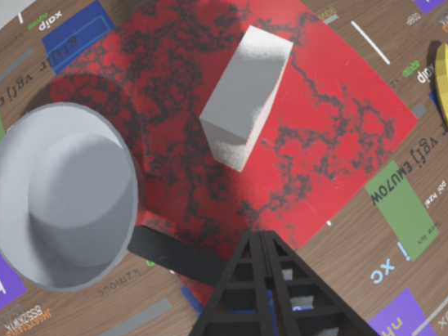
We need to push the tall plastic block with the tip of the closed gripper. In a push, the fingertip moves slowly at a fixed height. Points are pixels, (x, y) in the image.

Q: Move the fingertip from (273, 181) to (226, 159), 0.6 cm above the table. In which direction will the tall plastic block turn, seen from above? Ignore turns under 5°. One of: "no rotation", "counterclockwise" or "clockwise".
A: clockwise
